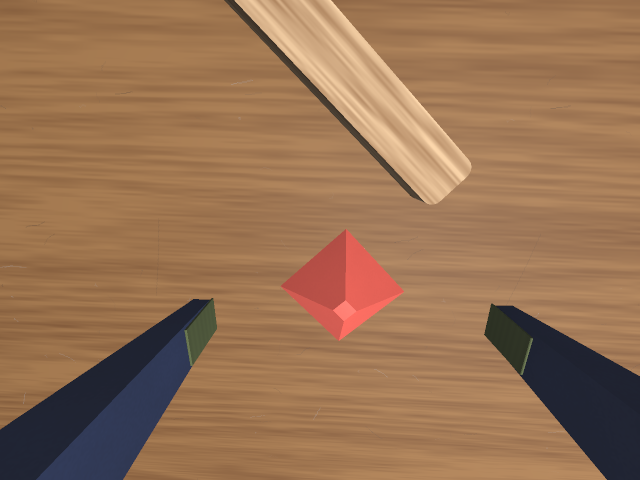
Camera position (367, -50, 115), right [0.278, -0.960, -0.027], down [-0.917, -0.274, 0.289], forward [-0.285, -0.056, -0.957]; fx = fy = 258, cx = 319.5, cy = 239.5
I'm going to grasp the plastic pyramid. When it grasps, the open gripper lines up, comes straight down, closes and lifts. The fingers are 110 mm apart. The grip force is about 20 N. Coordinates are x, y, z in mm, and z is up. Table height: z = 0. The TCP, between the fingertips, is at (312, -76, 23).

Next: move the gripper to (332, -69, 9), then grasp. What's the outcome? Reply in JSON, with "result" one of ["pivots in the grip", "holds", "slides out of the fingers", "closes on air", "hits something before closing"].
{"result": "slides out of the fingers"}

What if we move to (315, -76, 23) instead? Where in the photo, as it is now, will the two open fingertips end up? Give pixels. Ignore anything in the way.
(216, 306) and (491, 312)
